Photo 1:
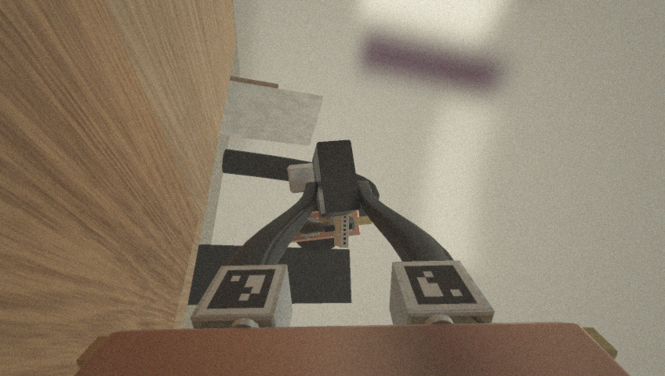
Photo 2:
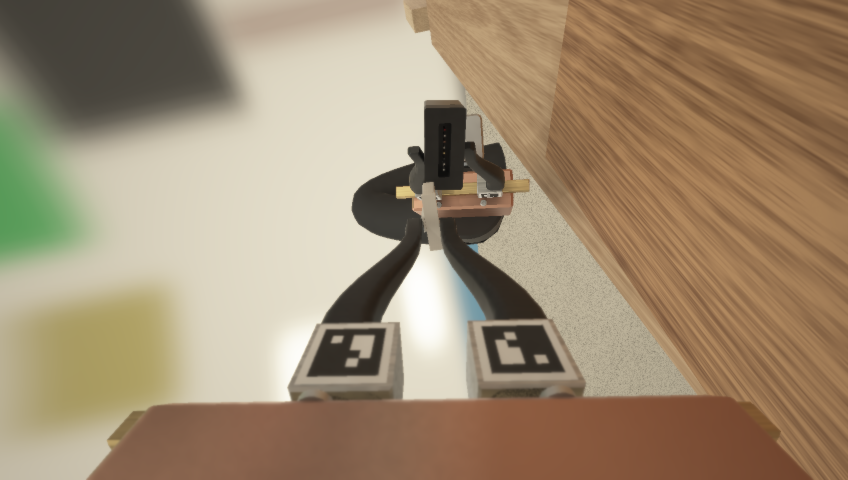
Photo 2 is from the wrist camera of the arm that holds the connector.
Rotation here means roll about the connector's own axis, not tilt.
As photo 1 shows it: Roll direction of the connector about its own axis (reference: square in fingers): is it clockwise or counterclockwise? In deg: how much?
clockwise, 7.0 deg
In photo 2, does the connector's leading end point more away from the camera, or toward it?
away
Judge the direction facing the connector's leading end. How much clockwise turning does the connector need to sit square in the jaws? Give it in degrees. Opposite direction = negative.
-7.0
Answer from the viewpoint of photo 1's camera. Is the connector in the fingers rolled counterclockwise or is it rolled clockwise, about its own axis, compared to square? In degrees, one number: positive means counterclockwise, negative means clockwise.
-7.0
